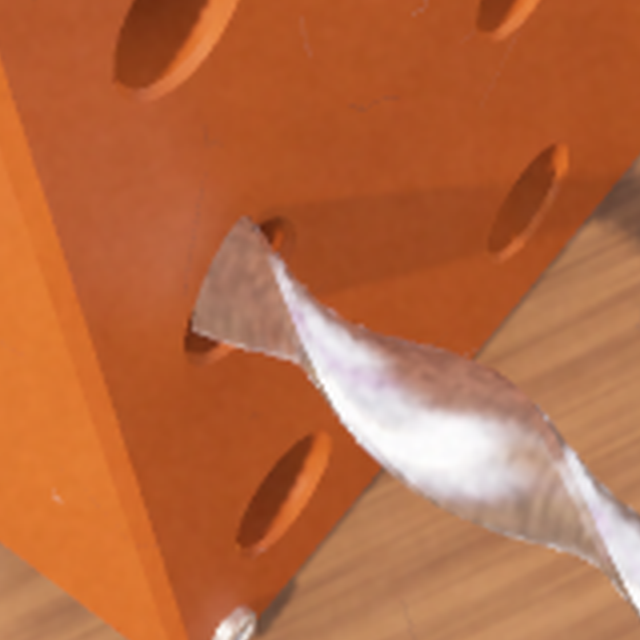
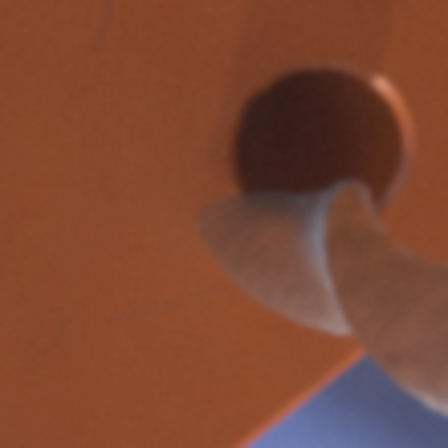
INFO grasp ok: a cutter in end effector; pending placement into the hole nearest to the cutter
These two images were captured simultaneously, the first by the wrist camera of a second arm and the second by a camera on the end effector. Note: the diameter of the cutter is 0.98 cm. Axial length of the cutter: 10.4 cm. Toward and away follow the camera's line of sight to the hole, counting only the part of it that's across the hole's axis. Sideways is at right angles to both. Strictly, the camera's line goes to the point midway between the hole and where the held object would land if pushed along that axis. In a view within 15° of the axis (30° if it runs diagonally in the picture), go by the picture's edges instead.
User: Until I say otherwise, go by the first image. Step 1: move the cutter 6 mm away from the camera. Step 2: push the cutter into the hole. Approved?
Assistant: Yes. It's already straight, so go ahead.
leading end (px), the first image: (220, 274)
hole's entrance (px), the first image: (240, 291)
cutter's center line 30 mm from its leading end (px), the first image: (574, 510)
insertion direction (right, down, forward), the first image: [-0.78, -0.48, 0.40]
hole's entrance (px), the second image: (325, 148)
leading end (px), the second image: (272, 223)
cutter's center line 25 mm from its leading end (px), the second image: (424, 300)
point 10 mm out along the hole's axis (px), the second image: (382, 171)
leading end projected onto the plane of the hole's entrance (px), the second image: (270, 221)
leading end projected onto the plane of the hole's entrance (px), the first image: (215, 270)

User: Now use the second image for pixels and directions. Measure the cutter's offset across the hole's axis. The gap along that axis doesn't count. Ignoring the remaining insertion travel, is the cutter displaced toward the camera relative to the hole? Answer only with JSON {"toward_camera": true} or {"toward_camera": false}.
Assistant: {"toward_camera": true}

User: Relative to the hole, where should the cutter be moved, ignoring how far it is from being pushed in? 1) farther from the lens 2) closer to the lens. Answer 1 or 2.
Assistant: 1

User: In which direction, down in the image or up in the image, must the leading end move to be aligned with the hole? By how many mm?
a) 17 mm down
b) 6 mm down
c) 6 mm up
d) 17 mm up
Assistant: c

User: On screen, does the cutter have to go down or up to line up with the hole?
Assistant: Up
